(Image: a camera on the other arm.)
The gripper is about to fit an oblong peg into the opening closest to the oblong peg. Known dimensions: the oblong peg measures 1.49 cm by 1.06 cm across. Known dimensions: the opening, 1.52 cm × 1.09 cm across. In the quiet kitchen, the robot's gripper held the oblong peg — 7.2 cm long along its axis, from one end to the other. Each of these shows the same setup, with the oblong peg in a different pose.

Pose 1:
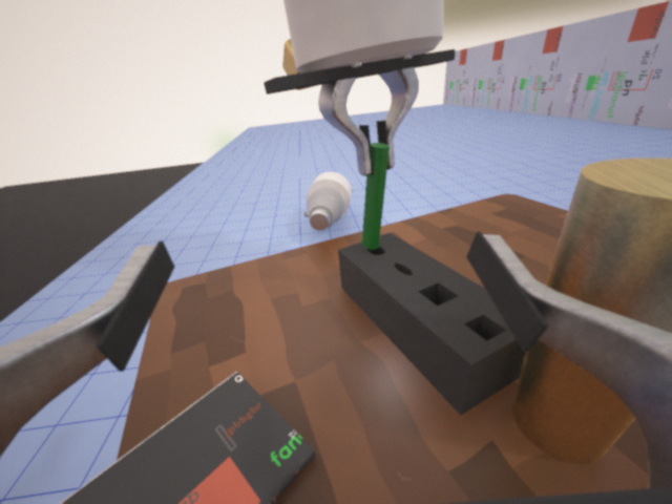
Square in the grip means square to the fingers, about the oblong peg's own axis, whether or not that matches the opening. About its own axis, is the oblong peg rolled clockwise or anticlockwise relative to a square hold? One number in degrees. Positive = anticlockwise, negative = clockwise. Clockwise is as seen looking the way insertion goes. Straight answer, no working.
-3
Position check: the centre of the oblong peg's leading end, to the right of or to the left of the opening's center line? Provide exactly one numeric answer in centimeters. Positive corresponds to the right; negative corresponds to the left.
-0.43
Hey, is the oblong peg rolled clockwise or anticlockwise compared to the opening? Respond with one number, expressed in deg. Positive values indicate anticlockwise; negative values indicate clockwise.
1
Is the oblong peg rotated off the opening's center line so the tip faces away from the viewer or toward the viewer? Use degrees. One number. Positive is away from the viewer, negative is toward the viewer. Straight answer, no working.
2
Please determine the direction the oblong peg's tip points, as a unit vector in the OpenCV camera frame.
[0.00, 0.84, 0.54]

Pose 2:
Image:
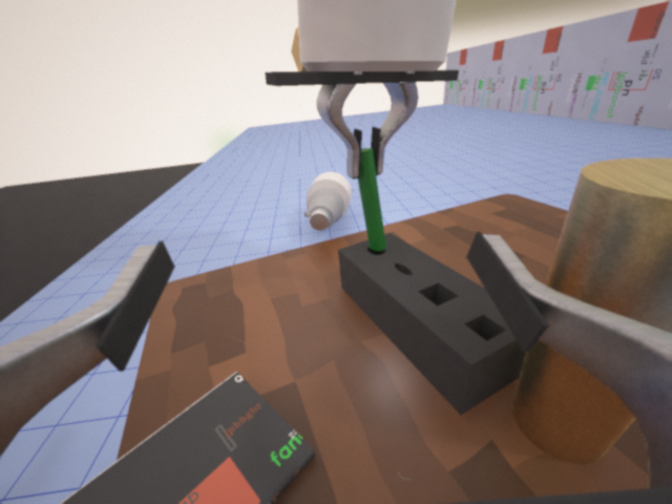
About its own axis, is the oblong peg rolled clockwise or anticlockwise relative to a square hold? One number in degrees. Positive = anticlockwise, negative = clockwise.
2
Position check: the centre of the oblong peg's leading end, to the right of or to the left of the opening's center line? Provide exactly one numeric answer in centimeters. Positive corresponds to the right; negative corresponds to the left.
0.14
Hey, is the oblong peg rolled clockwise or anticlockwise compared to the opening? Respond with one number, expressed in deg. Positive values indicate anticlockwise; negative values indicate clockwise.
2
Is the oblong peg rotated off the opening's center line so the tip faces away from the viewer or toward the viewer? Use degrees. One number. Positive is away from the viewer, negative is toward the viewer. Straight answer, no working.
-2
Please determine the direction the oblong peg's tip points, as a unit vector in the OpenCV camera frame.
[0.21, 0.87, 0.45]

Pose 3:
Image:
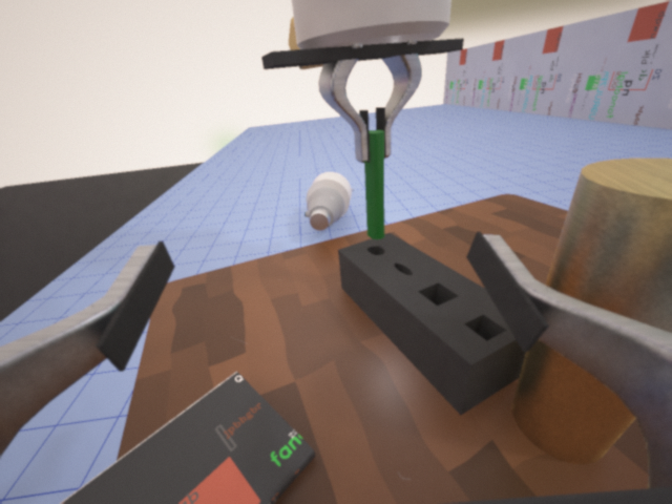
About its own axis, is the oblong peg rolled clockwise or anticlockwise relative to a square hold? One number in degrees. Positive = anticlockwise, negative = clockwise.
0
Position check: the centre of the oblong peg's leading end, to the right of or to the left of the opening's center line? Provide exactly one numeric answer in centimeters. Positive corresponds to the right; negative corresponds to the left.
0.00
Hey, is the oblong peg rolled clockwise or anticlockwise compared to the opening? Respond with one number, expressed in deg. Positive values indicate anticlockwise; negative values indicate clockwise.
0
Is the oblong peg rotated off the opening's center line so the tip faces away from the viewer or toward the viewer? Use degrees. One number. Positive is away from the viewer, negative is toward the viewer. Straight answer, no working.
0
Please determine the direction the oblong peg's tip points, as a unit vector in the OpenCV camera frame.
[0.10, 0.86, 0.51]

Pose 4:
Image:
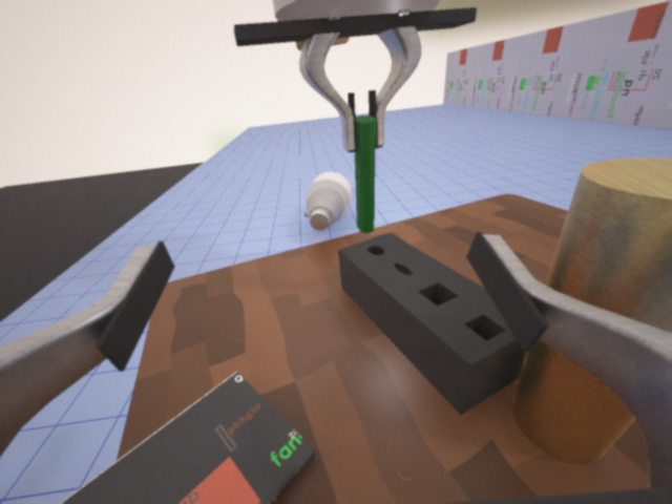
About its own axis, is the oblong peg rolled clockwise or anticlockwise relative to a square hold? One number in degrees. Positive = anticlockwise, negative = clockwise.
4
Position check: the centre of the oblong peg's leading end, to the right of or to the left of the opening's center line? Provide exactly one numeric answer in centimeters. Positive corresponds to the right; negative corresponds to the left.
-0.72
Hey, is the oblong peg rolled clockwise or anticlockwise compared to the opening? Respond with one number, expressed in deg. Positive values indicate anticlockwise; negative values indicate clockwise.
-6
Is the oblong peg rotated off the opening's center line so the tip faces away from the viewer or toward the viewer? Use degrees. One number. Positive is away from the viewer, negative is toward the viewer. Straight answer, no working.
9
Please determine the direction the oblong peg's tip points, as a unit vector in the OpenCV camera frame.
[0.09, 0.76, 0.64]

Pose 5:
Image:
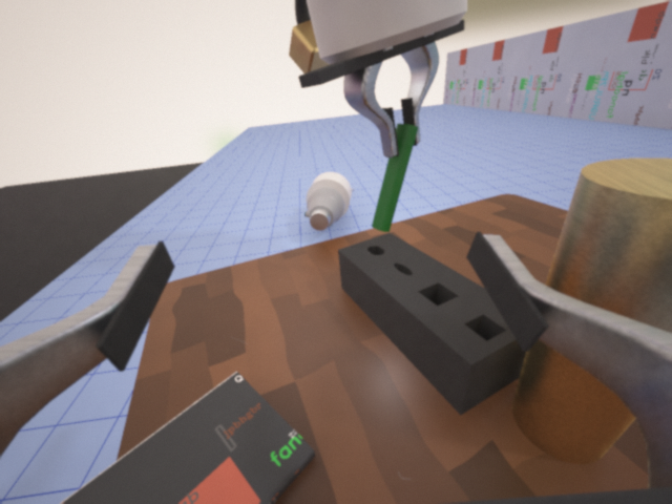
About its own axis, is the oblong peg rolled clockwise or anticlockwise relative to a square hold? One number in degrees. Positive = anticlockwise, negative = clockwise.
-2
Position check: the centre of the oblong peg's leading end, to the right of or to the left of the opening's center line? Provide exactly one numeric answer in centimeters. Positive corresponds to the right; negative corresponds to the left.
0.36
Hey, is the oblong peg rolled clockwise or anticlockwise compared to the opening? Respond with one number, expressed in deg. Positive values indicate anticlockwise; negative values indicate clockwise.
12
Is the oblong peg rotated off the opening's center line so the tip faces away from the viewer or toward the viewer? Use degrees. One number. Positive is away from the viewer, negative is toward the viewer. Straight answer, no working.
-10
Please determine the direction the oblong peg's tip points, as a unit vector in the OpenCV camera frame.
[-0.18, 0.91, 0.38]

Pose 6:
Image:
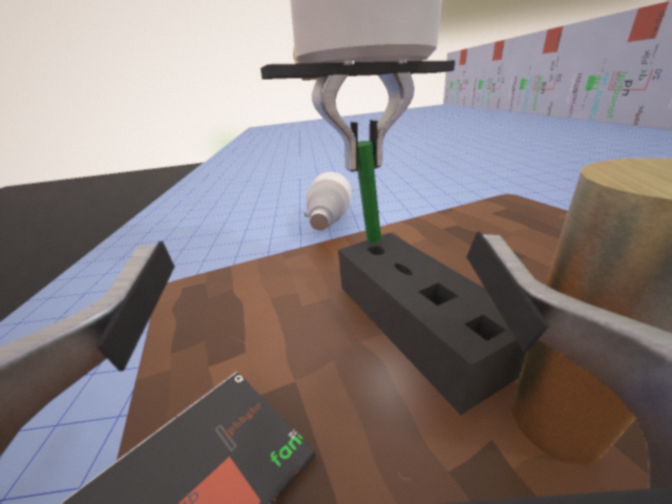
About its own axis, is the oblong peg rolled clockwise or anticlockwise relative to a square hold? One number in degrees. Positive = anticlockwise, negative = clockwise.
-11
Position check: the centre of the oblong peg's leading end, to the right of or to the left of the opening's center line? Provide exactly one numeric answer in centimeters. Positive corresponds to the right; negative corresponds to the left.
-0.15
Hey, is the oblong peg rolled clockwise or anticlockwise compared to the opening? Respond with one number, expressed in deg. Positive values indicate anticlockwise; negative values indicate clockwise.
-15
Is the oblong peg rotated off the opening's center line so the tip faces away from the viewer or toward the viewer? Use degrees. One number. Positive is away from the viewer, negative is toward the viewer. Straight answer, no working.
3
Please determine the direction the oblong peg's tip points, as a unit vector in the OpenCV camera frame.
[0.18, 0.82, 0.54]

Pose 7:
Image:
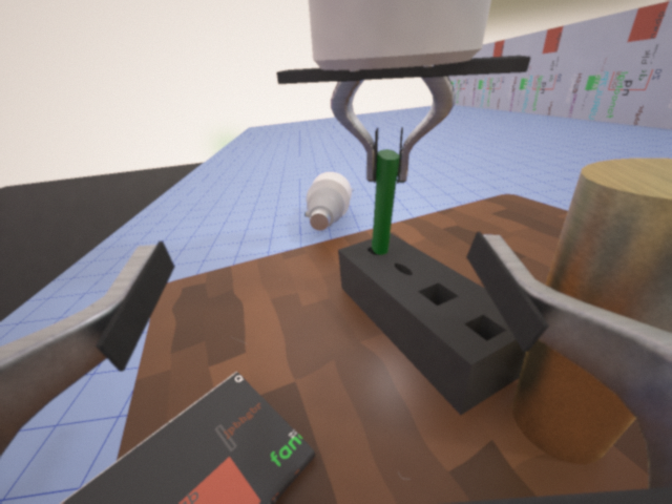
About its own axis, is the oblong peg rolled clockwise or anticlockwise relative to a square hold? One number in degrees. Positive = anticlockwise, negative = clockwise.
30
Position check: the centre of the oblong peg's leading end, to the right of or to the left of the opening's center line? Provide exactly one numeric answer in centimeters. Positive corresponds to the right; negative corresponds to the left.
0.28
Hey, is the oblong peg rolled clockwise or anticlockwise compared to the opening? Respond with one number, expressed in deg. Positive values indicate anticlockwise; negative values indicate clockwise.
-10
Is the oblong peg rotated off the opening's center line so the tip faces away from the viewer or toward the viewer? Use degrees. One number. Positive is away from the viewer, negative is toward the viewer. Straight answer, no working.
11
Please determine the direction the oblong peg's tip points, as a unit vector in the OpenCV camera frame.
[0.04, 0.74, 0.67]

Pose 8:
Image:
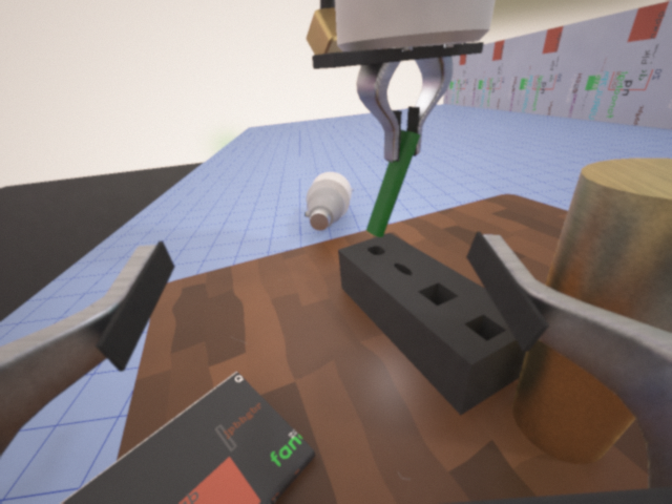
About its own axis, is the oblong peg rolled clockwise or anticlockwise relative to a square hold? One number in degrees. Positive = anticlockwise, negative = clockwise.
-1
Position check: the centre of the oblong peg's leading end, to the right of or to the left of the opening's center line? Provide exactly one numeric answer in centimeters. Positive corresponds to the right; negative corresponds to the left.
-0.08
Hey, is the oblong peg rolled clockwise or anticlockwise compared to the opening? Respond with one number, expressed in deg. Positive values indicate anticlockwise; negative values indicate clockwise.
10
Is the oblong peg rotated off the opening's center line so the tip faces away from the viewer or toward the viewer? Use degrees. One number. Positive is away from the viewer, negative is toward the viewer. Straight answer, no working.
-8
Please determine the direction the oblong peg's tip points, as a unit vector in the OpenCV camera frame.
[-0.26, 0.87, 0.42]
